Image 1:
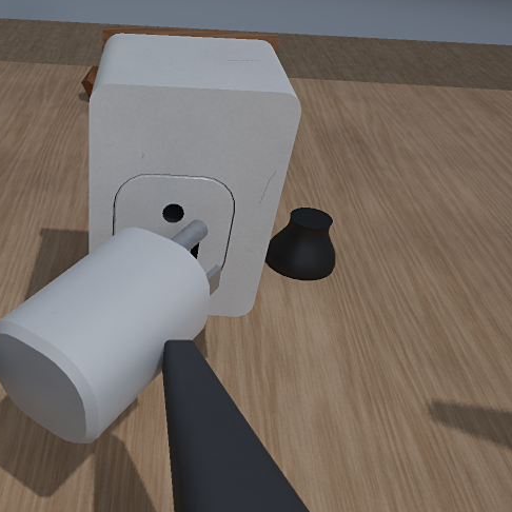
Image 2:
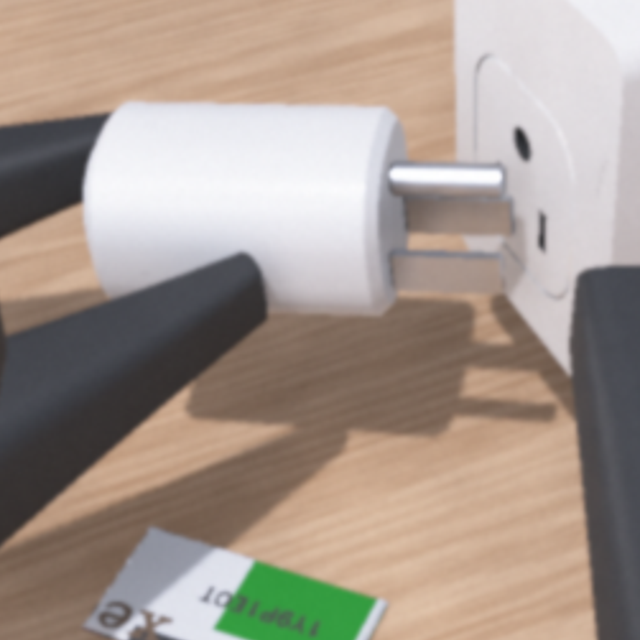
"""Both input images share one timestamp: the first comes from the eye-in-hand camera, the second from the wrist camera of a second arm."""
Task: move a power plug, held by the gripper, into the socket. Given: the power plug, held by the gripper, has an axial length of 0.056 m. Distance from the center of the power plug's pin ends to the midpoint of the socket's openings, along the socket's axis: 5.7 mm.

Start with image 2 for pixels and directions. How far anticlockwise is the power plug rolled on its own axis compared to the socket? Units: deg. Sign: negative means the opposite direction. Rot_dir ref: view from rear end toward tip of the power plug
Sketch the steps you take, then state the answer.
Across its tip, its midline runs from (504, 167) to (509, 261)
Matched to the socket, that would run from (503, 168) to (509, 260)
So it's rolled about 1° anticlockwise
Answer: 1
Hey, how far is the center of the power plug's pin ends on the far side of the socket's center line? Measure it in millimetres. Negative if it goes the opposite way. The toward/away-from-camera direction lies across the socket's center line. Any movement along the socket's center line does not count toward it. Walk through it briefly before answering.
Image 2: tip at (507, 215), socket at (521, 178)
Image 1: tip at (197, 248), socket at (170, 234)
Let g be the gap along the axis, d the offset away from image 2's camera, and s the offset downward in image 2
s ≈ 4.3 mm
In image 2 it looks 3.4 mm out along the axis: 0.92 g + 0.38 d = 3.4
In image 1 it looks 6.4 mm across the axis (right is positive): -0.81 d + 0.58 s = 6.4
Solving: g = 5.7 mm, d = -4.8 mm
Answer: -4.8
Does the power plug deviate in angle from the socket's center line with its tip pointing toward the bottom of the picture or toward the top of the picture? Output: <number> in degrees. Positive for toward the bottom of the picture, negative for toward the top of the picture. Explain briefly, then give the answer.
Tip at (507, 215)
50 mm back along its center line: (156, 205)
If it were straight, that would be at (162, 325)
The difference has a component of 120.9 px toward the top of the picture
At about 7.4 px/mm, that's 120.9 / 7.4 = 16.3 mm
Its rear end leans asin(16.3 / 50) = 19° that way, so its tip points toward the bottom of the picture
Answer: 19
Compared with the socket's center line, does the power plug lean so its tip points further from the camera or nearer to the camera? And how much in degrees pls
Nearer, 29°
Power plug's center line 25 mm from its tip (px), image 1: (136, 302)
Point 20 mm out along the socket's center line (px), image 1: (171, 281)
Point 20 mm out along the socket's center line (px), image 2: (392, 218)
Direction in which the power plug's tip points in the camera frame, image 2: [0.98, 0.04, -0.18]
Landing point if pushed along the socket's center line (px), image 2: (543, 203)
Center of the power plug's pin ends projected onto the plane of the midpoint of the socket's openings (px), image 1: (196, 236)
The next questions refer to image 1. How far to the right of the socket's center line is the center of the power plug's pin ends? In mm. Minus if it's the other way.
6.4
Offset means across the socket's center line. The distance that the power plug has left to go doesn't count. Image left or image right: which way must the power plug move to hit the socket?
Image left
